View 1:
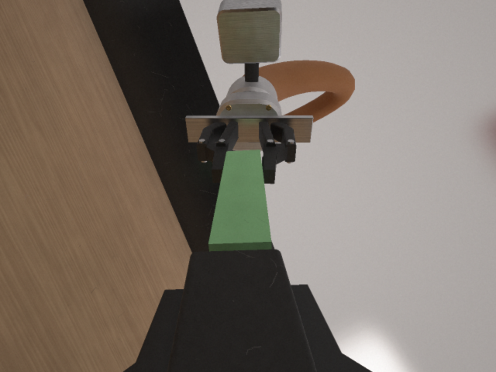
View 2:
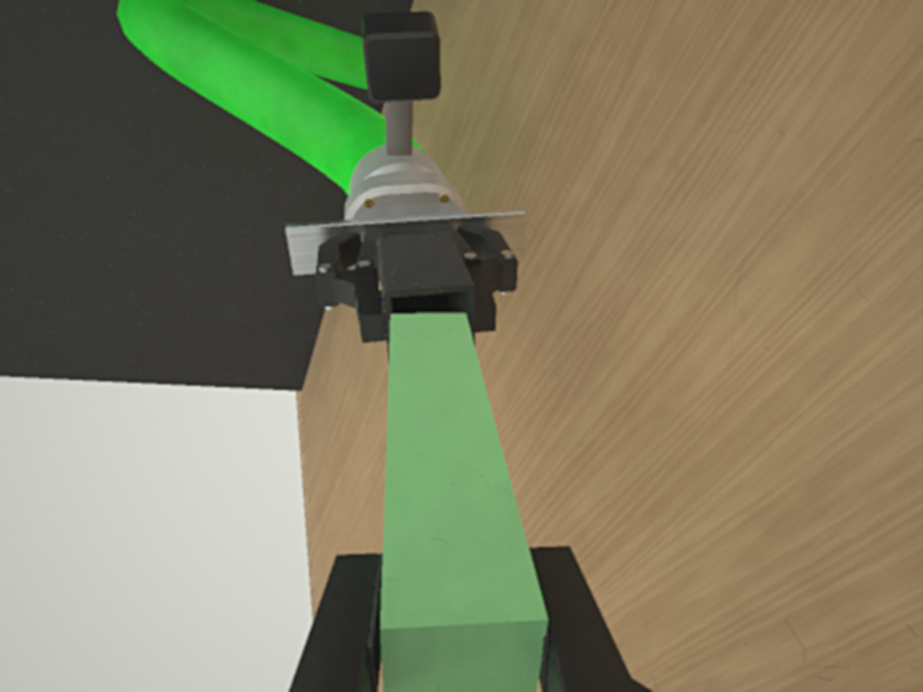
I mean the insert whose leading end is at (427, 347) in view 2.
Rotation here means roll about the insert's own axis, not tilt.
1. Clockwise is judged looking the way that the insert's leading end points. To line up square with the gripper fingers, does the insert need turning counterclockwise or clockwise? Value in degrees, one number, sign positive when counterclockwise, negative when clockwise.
3
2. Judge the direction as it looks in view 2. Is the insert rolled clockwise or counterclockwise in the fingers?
clockwise
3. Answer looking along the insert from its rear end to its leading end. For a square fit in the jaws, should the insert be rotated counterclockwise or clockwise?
counterclockwise
